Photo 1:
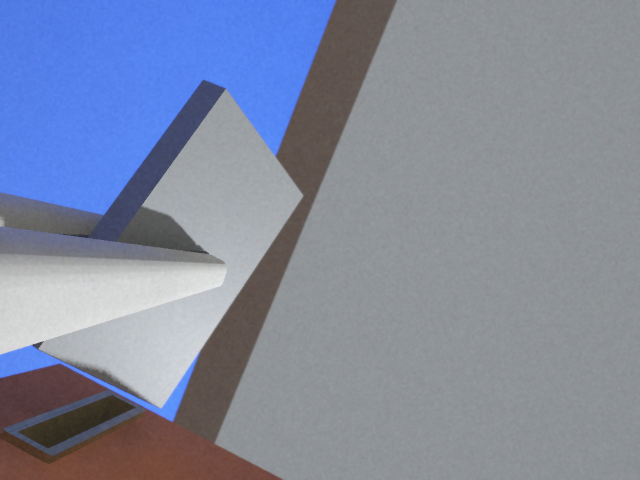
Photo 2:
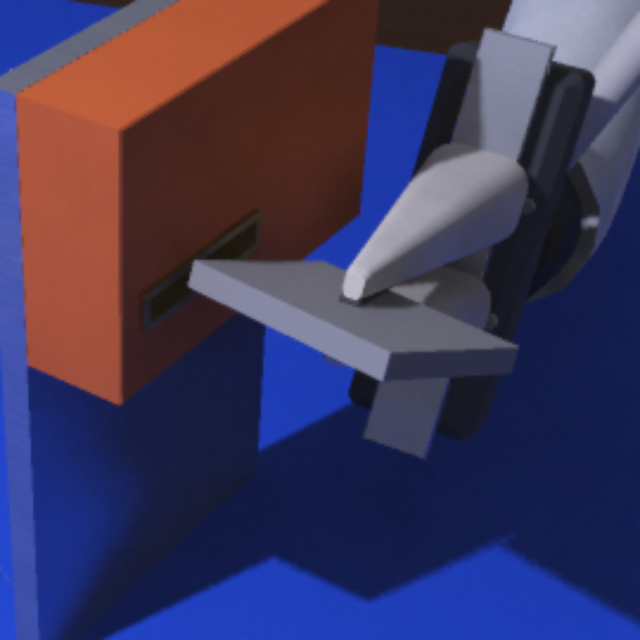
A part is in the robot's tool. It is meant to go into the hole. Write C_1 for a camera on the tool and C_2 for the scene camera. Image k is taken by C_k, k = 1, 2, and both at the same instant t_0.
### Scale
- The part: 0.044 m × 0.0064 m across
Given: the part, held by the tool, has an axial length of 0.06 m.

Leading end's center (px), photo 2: (257, 273)
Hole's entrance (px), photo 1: (84, 418)
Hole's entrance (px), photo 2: (205, 270)
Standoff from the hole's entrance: 11 mm

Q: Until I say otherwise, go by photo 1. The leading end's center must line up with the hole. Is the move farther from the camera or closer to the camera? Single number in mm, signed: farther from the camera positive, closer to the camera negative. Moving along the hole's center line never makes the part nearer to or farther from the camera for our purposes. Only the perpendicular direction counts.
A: 6

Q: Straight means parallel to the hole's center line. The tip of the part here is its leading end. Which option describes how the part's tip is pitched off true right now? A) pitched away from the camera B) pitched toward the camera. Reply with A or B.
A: B

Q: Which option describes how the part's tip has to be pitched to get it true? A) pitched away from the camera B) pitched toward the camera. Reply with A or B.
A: A
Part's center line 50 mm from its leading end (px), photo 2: (416, 346)
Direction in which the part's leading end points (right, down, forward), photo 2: [-0.61, -0.37, 0.70]
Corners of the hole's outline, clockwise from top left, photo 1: (16, 431), (111, 394), (136, 407), (48, 448)
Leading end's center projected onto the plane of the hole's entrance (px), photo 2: (218, 258)
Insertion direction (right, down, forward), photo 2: [-0.79, -0.36, 0.50]
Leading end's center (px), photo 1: (96, 375)
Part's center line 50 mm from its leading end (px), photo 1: (232, 180)
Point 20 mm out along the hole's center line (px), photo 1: (123, 333)
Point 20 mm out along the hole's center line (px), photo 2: (276, 297)
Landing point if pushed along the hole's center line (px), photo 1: (74, 424)
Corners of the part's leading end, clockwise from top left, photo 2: (193, 259), (323, 261), (316, 286), (187, 286)

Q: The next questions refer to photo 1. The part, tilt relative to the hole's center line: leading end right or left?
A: Left

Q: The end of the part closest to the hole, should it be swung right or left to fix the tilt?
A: It should be swung right.

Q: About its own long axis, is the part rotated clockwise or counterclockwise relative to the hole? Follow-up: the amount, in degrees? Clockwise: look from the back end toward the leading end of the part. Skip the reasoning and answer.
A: Clockwise, 22 degrees

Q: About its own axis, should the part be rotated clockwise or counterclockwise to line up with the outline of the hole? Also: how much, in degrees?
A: Counterclockwise, 22 degrees
